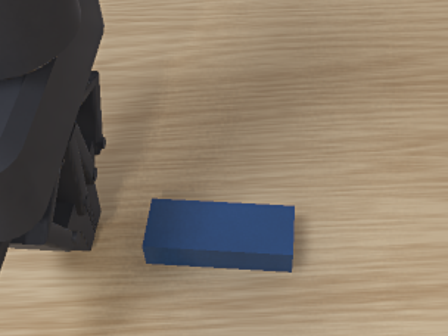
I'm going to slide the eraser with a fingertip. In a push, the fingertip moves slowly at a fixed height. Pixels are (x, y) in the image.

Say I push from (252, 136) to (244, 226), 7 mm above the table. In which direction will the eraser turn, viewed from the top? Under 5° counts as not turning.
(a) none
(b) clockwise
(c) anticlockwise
b
